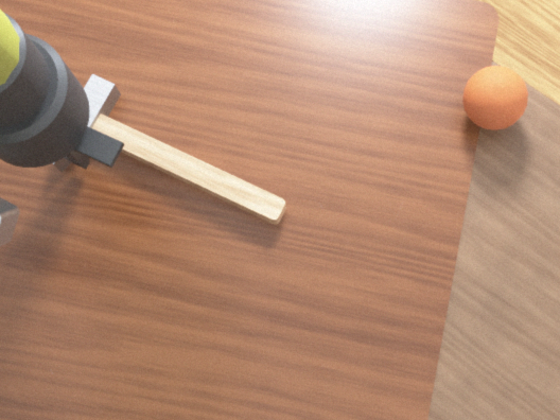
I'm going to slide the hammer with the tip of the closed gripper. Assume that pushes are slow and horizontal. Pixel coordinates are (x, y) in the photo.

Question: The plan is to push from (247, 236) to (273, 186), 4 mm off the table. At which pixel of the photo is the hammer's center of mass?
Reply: (99, 123)

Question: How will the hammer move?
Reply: It slides, and turns counterclockwise by about 10° (seen from above).
